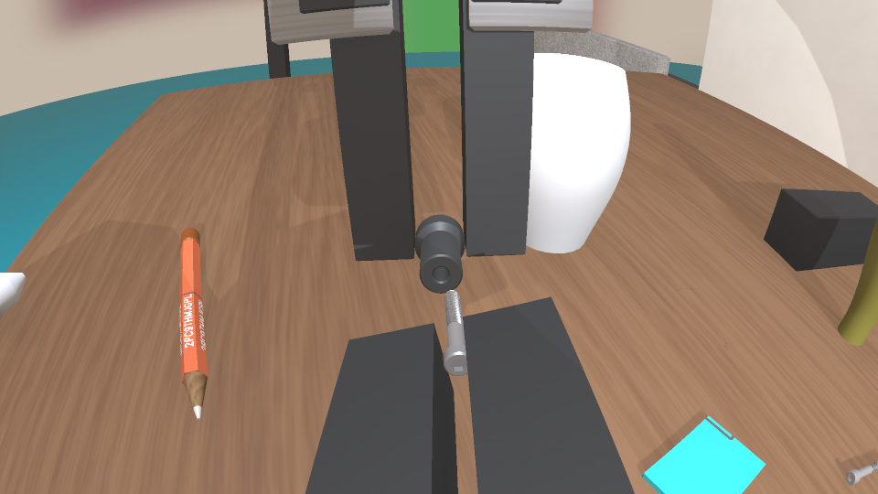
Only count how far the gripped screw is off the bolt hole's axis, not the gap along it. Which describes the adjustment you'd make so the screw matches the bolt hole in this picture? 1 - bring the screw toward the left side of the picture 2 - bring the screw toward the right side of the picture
1
